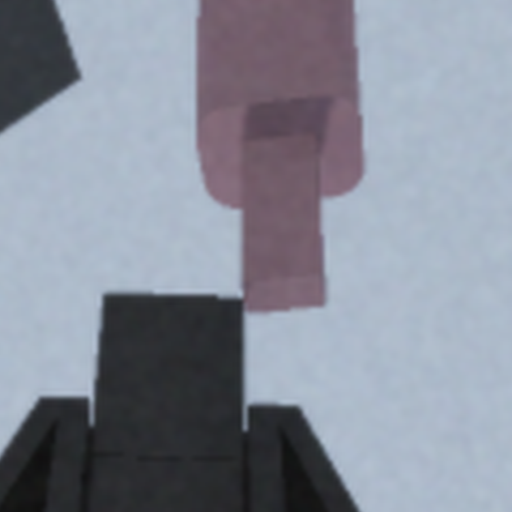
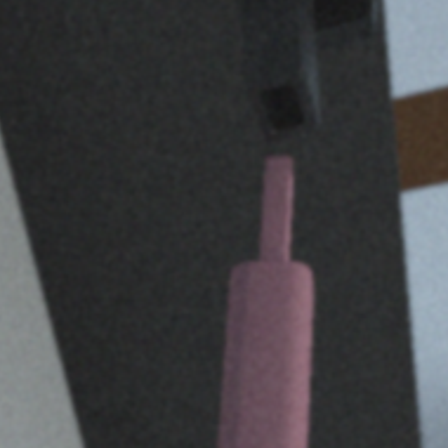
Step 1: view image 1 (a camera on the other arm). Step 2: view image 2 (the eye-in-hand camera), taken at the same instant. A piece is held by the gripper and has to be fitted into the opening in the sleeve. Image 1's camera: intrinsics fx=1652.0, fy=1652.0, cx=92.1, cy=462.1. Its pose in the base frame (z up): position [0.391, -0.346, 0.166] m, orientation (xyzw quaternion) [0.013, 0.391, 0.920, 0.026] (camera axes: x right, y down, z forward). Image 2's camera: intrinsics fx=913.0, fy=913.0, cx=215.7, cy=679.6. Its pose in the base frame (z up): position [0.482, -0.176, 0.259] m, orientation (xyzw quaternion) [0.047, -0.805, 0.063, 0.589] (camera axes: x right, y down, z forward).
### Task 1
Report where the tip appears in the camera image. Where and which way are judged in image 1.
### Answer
(283, 295)
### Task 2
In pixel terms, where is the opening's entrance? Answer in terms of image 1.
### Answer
(171, 332)
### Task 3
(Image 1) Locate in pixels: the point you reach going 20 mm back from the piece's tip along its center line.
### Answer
(279, 120)
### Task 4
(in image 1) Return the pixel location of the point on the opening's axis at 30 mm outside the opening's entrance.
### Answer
(180, 108)
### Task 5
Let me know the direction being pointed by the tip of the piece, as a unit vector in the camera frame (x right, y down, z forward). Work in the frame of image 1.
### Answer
[-0.06, 0.74, -0.67]
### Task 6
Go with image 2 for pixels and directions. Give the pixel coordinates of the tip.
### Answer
(279, 171)
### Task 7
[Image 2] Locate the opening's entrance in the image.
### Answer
(282, 110)
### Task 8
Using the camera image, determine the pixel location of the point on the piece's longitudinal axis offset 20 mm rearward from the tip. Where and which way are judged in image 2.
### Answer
(270, 323)
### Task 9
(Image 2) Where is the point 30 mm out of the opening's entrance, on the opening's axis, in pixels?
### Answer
(293, 352)
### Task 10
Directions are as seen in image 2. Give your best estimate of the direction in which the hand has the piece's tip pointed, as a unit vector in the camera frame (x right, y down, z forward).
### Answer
[0.06, -0.99, 0.14]
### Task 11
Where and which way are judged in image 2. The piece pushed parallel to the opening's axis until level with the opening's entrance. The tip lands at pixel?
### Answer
(278, 160)
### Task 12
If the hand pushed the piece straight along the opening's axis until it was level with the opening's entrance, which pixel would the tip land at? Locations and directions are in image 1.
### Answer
(284, 309)
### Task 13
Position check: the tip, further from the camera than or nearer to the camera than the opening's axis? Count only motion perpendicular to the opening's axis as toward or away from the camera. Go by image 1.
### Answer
nearer
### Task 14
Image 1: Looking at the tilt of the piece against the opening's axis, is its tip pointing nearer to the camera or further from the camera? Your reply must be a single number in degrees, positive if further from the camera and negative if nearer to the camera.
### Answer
5
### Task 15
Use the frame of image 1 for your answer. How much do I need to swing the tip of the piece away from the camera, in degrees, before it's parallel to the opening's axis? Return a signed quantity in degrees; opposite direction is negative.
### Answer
-5
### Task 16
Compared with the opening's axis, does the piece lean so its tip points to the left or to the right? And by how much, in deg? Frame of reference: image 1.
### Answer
0°
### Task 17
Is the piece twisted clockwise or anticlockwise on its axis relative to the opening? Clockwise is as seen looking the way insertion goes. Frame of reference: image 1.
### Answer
clockwise
